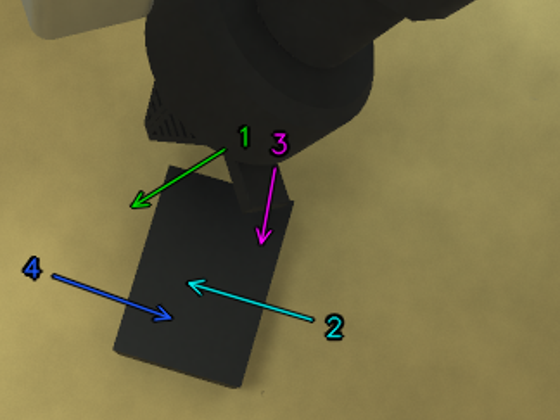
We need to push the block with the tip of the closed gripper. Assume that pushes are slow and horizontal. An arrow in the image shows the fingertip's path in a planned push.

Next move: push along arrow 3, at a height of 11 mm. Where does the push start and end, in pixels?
From [275, 167] to [261, 243]

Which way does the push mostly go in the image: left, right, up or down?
down

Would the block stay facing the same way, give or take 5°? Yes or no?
No
